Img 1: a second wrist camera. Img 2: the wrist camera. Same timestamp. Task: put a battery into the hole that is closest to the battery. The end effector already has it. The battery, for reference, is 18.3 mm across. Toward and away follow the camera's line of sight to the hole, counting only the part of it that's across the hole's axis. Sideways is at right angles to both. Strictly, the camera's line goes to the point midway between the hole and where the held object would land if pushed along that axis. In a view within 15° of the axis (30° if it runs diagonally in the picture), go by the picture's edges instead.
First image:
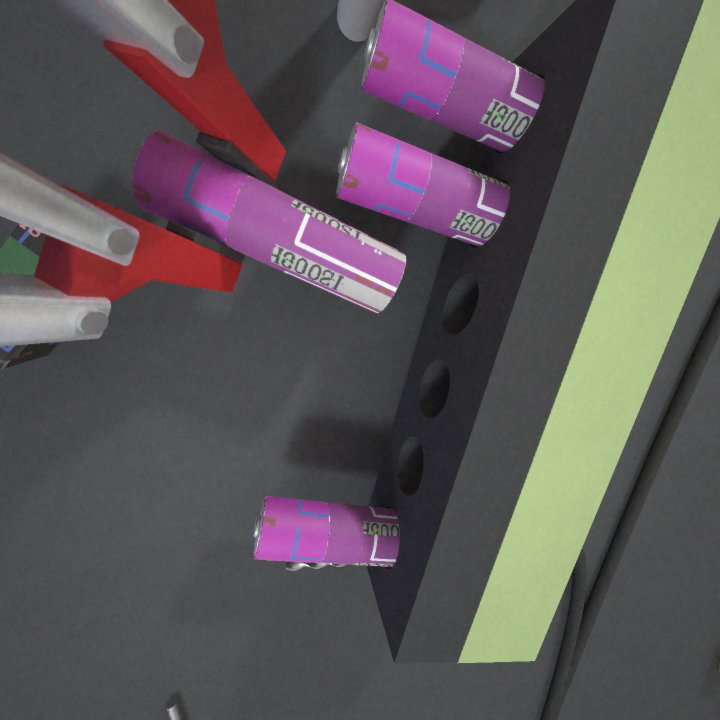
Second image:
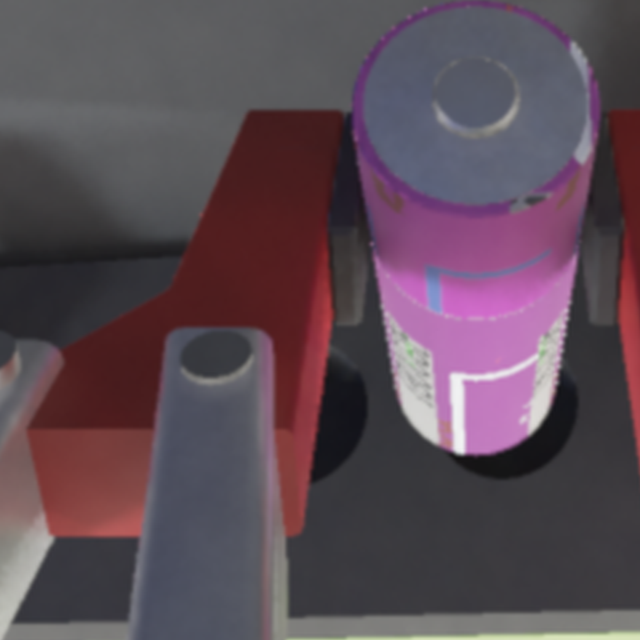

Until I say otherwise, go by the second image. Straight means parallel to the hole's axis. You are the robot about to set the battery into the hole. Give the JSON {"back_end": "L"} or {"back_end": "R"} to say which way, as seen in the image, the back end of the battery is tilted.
{"back_end": "R"}
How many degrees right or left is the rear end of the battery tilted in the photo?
9° right.
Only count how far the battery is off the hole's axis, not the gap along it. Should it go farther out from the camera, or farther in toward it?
Farther out from the camera, 2.9 mm.
